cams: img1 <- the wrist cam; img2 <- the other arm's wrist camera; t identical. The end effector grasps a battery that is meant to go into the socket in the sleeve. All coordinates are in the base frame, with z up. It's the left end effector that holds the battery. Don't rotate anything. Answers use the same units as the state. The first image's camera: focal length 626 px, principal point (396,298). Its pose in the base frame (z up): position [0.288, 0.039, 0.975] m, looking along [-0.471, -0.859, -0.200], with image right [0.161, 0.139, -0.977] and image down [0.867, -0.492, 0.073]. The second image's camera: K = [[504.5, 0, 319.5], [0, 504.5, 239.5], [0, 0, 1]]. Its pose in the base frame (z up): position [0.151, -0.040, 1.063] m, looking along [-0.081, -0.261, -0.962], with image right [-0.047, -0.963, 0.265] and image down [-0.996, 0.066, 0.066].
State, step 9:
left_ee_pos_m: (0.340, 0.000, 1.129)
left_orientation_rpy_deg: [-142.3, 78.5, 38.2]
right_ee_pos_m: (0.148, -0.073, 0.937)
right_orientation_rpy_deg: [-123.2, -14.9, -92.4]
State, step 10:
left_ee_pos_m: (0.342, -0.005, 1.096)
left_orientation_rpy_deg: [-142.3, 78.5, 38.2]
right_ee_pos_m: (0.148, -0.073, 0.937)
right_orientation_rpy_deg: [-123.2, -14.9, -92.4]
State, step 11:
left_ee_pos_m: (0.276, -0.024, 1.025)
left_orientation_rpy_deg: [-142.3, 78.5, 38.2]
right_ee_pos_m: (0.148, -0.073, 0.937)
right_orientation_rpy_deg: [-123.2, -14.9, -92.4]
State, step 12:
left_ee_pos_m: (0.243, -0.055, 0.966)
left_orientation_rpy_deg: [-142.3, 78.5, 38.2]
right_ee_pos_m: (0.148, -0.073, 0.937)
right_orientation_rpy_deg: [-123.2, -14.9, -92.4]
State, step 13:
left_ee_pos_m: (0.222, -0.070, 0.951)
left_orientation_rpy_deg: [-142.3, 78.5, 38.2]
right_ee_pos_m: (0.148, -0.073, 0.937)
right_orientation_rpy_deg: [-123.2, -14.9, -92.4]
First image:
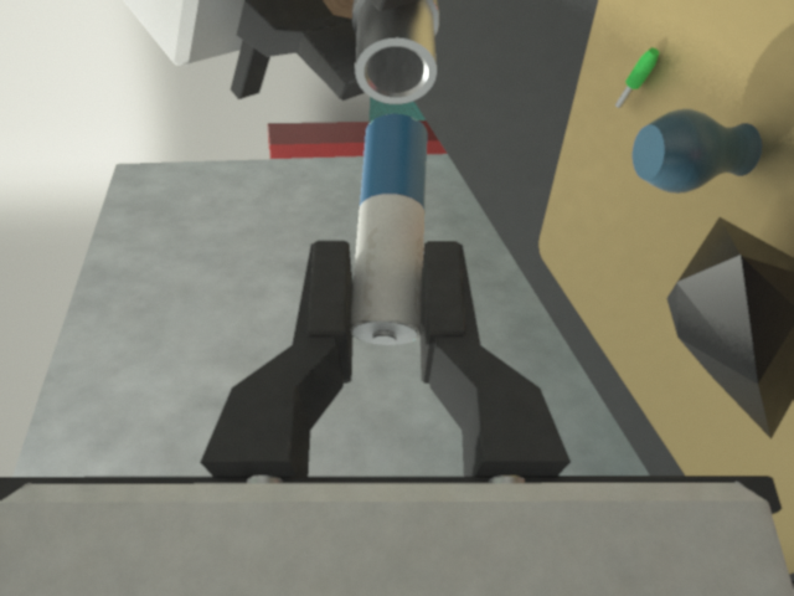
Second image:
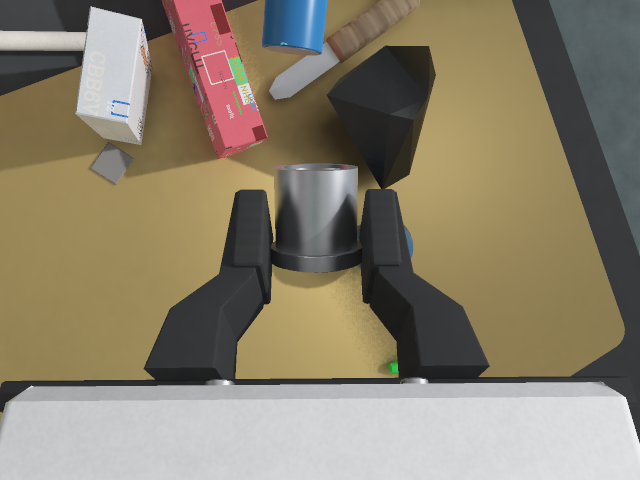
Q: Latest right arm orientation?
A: [-123.2, -14.9, -92.4]
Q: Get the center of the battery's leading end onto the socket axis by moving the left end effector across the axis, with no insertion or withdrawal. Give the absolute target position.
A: (0.222, -0.076, 0.950)
